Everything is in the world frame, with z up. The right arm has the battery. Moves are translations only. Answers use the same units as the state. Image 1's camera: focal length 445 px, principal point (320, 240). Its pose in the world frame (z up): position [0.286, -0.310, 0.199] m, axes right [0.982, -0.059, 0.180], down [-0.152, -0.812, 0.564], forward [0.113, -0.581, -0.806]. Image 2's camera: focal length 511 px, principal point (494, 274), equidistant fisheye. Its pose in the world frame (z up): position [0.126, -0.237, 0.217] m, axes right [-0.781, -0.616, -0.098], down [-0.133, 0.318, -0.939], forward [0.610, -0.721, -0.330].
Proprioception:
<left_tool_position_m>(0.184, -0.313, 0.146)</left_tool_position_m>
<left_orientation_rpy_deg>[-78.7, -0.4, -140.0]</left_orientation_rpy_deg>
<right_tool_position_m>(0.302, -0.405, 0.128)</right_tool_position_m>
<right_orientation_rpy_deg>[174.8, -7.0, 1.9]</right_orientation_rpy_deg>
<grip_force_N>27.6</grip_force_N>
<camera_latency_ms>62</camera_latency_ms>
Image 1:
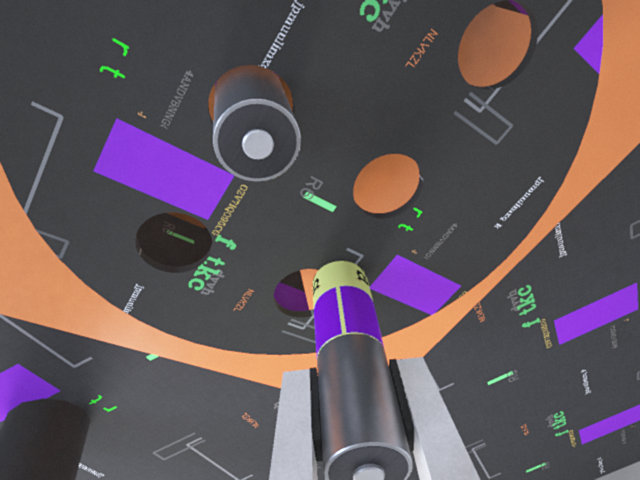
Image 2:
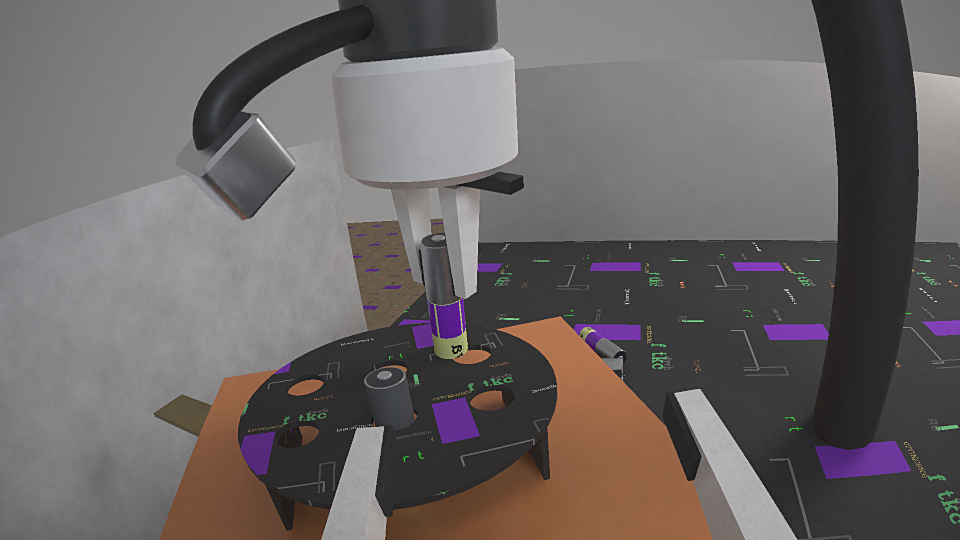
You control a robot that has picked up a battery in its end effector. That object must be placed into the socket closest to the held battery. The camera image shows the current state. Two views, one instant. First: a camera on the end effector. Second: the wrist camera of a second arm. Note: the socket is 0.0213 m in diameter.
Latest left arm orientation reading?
[-78.7, -0.4, -140.0]

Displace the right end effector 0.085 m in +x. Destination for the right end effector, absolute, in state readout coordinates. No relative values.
(0.387, -0.405, 0.128)
